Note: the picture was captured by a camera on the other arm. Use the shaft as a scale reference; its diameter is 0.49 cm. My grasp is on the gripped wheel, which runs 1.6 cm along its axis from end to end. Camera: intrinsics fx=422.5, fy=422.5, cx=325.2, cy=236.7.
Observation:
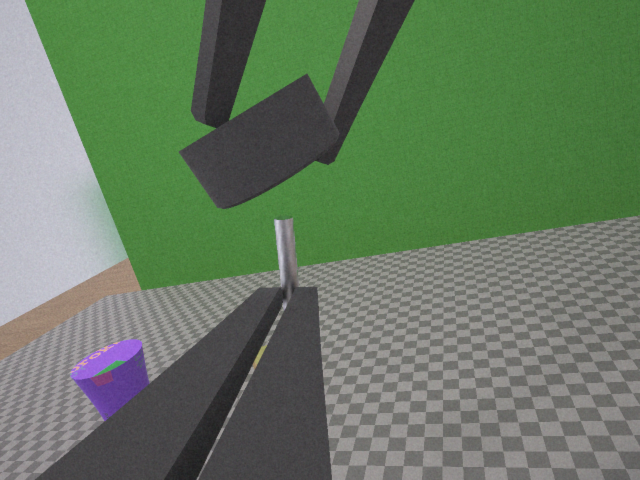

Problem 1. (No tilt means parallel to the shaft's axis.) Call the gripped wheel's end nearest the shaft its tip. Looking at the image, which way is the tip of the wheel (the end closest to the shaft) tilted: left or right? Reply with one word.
right
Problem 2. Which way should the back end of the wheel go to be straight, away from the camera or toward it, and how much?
Away from the camera, 2 degrees.
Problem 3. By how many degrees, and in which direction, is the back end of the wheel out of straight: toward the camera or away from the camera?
2°, toward the camera
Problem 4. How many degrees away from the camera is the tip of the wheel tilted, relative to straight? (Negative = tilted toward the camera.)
2°
